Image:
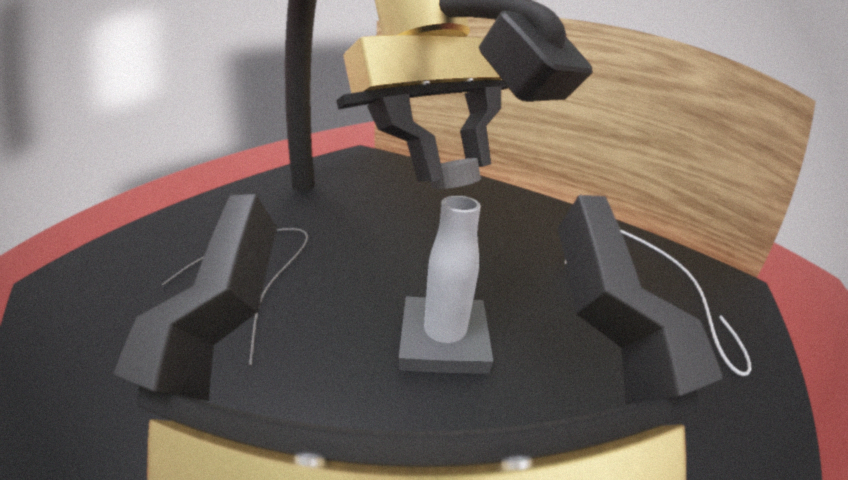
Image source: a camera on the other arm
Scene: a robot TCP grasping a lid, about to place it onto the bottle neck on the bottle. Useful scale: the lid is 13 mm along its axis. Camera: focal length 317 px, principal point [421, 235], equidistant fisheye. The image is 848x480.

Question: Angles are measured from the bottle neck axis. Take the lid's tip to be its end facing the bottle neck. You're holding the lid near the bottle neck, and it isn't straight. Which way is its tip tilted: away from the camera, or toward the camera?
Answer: toward

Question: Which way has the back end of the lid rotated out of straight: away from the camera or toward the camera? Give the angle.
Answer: Away from the camera, 10°

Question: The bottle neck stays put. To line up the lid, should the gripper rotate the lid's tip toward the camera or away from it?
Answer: Rotate the tip 10° away from the camera.

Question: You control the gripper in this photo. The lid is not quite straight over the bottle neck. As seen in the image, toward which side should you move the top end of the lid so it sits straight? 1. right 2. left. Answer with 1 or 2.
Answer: 1

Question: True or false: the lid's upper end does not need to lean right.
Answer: false

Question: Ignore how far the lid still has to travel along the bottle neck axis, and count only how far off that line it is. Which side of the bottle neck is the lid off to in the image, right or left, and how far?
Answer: Left, 4.4 mm

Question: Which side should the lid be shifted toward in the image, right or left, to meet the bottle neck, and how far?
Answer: Right, 4.4 mm
